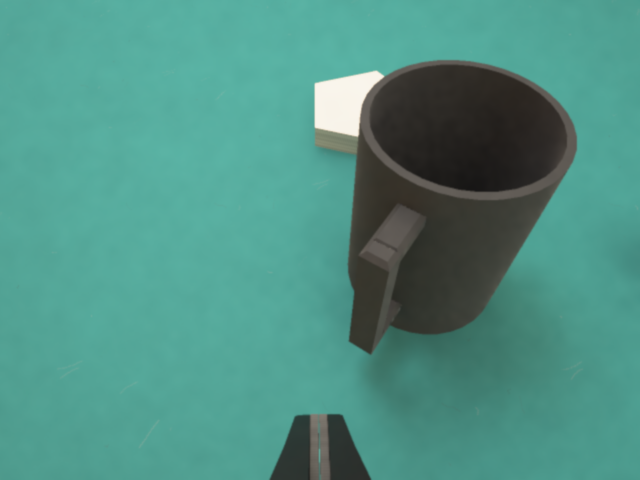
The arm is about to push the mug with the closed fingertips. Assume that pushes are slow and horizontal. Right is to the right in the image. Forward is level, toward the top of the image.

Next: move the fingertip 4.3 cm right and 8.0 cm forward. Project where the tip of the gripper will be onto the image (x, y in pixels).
(425, 212)

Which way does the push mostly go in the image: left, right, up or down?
up

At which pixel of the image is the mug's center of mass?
(429, 226)

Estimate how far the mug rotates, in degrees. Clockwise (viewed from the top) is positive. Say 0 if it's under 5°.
0

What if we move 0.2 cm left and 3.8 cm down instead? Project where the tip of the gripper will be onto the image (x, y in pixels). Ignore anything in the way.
(312, 448)

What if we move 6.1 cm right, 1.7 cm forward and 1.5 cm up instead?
(527, 344)

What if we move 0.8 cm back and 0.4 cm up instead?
(318, 443)
